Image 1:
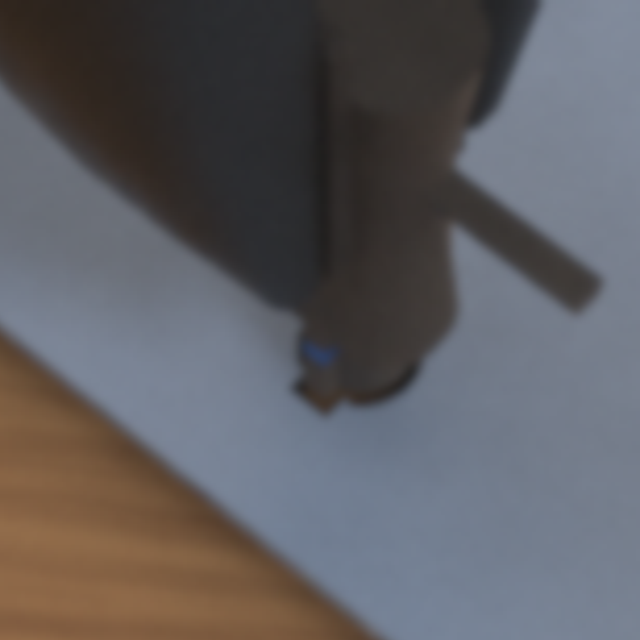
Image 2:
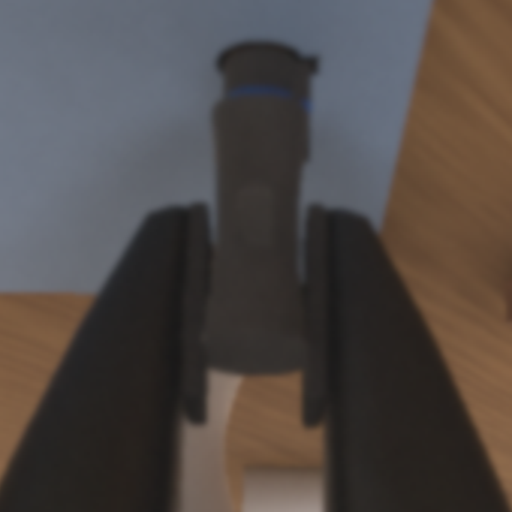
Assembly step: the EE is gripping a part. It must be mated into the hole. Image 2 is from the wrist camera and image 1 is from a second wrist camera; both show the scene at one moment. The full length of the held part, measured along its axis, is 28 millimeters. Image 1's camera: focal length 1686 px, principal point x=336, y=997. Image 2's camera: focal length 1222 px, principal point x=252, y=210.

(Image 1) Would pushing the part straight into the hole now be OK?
Yes. It's lined up and straight, so slide it straight in.
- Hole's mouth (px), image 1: x=360, y=349
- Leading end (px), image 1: x=360, y=347
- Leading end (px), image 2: x=261, y=66
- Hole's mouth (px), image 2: x=261, y=64
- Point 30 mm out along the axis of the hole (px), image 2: x=254, y=375
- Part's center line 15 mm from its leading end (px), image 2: x=257, y=212
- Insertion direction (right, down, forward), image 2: [0.02, -0.91, 0.40]
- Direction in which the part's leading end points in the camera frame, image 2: [0.02, -0.91, 0.40]
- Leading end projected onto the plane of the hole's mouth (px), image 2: x=261, y=64
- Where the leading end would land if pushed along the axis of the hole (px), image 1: x=360, y=349
